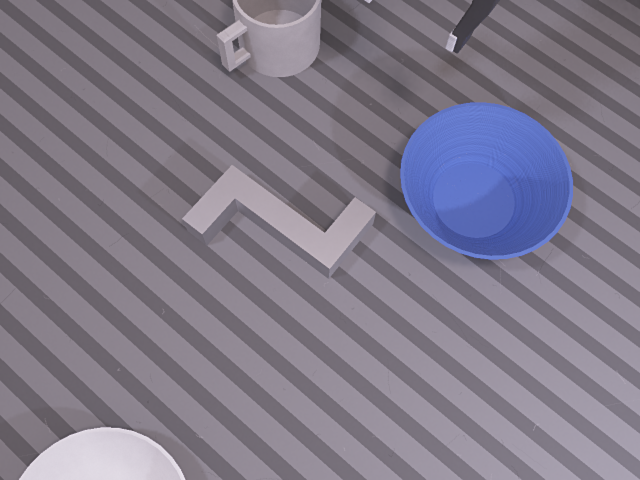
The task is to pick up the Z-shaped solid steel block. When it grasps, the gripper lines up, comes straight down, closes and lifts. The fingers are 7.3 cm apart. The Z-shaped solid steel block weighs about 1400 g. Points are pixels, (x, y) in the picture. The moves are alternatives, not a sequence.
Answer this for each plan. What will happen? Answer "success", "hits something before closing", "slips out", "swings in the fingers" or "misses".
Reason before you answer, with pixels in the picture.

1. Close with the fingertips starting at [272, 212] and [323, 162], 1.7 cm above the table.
Way in: a finger hits the Z-shaped solid steel block at [276, 218].
Answer: hits something before closing

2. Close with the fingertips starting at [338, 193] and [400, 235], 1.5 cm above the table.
Way in: a finger hits the bowl at [414, 210].
Answer: hits something before closing
